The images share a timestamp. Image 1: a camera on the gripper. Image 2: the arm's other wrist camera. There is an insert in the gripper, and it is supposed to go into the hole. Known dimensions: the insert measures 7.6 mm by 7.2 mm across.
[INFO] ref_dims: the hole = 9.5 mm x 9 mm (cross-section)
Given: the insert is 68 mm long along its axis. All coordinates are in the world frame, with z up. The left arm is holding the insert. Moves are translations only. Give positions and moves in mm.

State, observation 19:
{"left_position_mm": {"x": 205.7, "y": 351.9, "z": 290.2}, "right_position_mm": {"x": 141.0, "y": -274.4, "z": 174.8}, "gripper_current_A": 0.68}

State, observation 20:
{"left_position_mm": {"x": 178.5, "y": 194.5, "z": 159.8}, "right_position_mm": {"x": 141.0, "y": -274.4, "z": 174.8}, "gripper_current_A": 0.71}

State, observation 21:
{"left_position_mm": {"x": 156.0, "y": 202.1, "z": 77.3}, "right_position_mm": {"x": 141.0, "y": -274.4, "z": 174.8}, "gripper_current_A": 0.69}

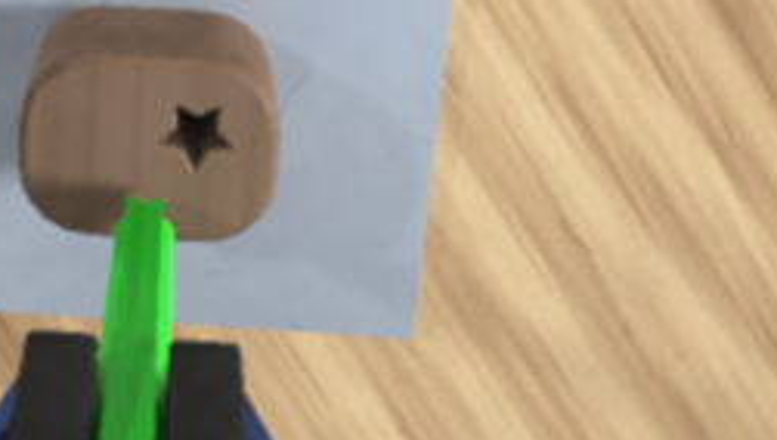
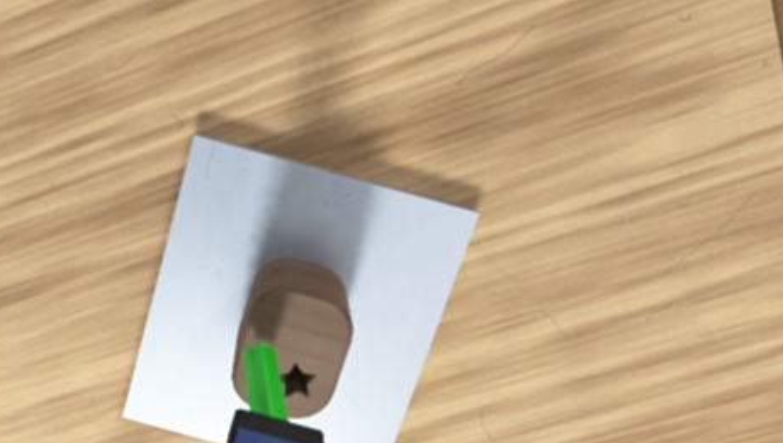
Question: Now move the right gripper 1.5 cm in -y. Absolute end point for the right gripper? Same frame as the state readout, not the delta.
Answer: {"x": 141.0, "y": -289.4, "z": 174.8}
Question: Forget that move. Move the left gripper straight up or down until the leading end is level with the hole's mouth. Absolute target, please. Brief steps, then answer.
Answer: Now at {"x": 156.0, "y": 202.1, "z": 77.3}
Move by {"x": 0.0, "y": 0.0, "z": -3.0}
x: 156.0 + 0.0 = 156.0
y: 202.1 + 0.0 = 202.1
z: 77.3 - 3.0 = 74.3
=> {"x": 156.0, "y": 202.1, "z": 74.3}
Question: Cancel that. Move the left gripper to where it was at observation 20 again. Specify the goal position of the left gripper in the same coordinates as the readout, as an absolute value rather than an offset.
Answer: {"x": 178.5, "y": 194.5, "z": 159.8}
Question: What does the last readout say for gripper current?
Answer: 0.69 A
